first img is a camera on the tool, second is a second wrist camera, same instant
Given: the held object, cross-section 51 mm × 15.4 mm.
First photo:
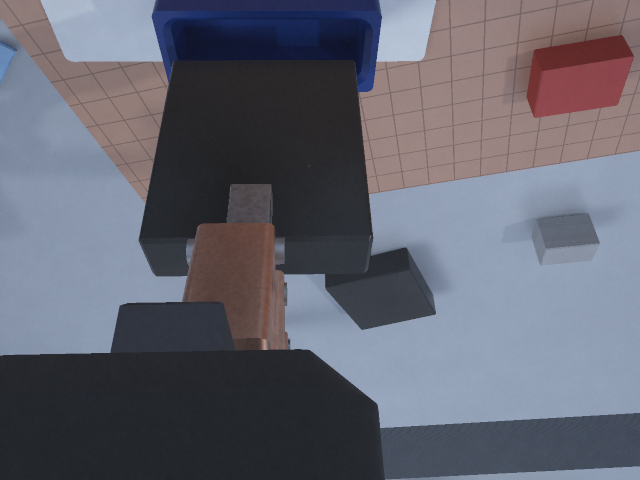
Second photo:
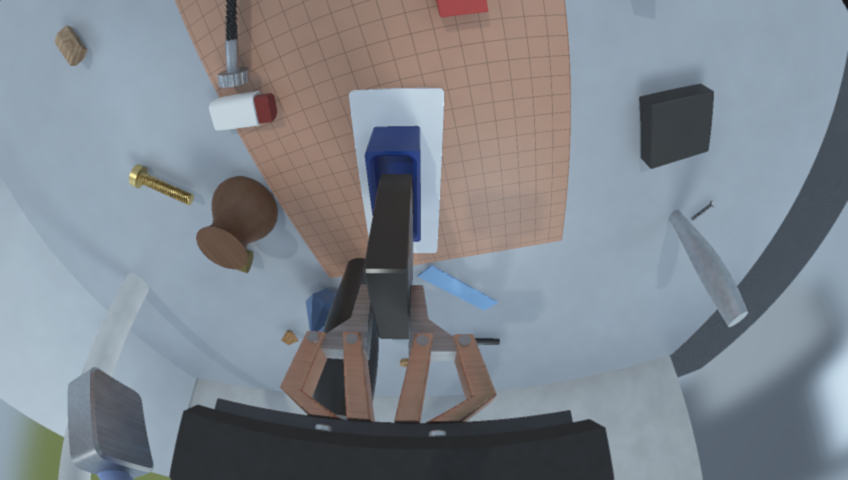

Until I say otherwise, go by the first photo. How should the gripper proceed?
Move the held object 2 mm nearer to the camera. Then push it straight in.
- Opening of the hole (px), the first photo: [270, 54]
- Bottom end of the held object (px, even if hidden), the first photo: [265, 80]
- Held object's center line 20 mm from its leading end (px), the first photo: [264, 129]
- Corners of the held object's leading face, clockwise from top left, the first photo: [176, 61], [351, 60], [348, 98], [185, 99]
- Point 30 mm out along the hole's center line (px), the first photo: [267, 125]
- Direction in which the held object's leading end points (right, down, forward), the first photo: [-0.03, -0.82, 0.57]
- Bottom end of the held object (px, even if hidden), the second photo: [398, 213]
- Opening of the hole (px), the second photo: [395, 201]
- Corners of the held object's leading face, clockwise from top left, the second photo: [382, 174], [410, 174], [412, 245], [389, 245]
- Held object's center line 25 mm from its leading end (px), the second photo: [395, 246]
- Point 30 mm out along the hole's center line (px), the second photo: [391, 238]
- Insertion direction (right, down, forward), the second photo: [0.00, -0.72, 0.69]
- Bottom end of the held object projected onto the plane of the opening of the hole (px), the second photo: [399, 203]
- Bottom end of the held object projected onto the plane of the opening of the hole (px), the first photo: [266, 60]
